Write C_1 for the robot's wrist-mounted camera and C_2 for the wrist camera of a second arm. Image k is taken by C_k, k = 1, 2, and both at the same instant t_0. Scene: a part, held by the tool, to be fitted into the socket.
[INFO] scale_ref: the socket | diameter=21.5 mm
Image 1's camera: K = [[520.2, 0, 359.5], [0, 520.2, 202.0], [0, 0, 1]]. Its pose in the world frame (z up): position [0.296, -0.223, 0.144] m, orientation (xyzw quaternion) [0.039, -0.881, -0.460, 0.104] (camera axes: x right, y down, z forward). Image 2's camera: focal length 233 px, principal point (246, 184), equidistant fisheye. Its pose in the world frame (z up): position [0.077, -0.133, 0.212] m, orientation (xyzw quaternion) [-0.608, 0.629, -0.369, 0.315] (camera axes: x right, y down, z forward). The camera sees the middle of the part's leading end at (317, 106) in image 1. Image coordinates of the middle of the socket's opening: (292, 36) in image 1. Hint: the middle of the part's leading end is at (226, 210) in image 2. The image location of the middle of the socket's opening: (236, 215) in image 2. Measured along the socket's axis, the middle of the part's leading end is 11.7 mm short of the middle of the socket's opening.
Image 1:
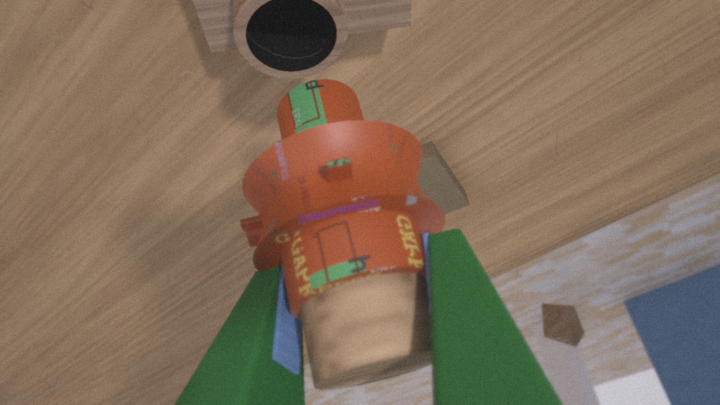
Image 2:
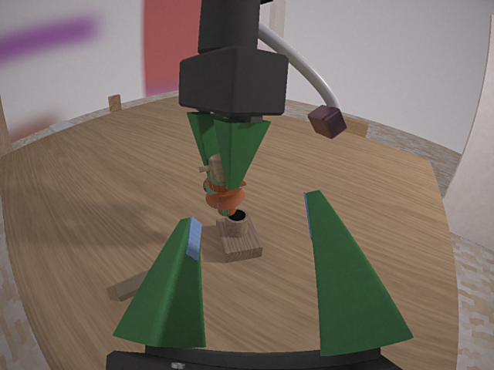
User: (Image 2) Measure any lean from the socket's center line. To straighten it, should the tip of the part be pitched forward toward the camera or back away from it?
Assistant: The tip should be pitched forward toward the camera.
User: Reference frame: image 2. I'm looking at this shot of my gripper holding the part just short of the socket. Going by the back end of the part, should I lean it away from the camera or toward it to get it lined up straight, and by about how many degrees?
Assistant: Away from the camera, 6°
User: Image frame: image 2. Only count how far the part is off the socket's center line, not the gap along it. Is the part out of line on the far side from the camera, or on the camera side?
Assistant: On the camera side, 6.2 mm.
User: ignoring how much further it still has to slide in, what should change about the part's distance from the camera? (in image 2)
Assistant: make it farther
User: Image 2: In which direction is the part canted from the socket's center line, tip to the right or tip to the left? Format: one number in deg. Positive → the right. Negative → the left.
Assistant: 5
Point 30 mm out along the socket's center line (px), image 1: (302, 130)
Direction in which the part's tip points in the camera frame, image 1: [-0.23, -0.86, 0.45]
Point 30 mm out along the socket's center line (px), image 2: (237, 193)
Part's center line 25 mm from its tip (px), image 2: (224, 192)
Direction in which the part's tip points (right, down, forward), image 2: [0.04, 0.79, 0.62]
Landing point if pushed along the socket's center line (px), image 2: (226, 218)
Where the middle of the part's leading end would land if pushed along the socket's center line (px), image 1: (312, 73)
